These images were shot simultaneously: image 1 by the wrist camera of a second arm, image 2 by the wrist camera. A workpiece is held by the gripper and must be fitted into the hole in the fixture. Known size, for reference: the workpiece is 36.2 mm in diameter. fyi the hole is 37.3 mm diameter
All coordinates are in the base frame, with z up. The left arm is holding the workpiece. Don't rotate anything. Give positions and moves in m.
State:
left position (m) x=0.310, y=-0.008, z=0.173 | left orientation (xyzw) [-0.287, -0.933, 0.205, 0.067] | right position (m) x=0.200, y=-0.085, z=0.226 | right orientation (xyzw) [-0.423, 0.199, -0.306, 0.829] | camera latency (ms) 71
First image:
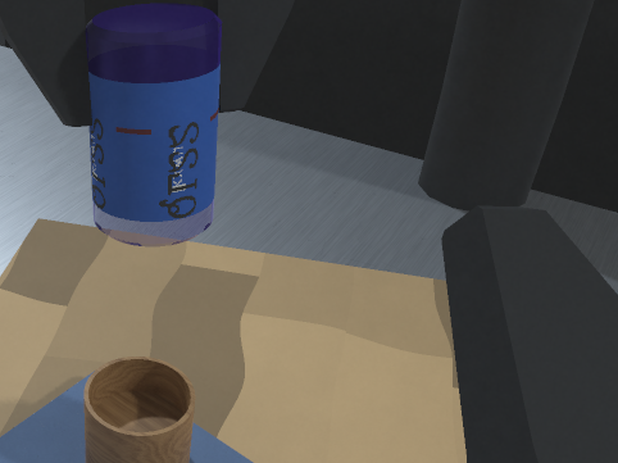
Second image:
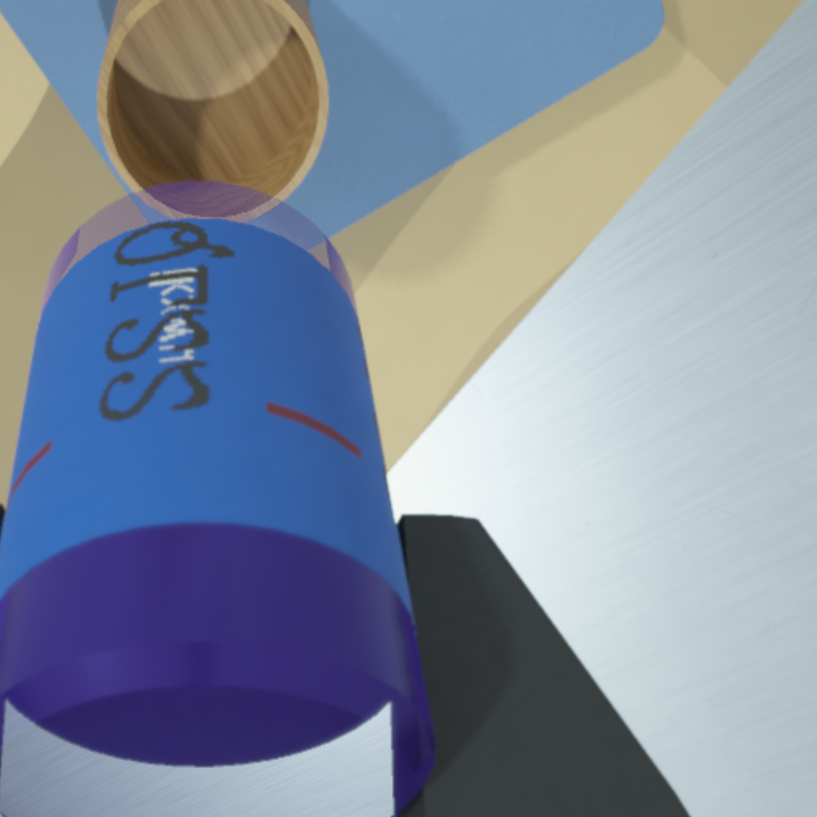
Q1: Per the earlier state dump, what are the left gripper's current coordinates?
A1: x=0.310, y=-0.008, z=0.173
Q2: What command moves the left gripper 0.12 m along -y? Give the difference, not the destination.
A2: x=0.000, y=-0.120, z=0.000
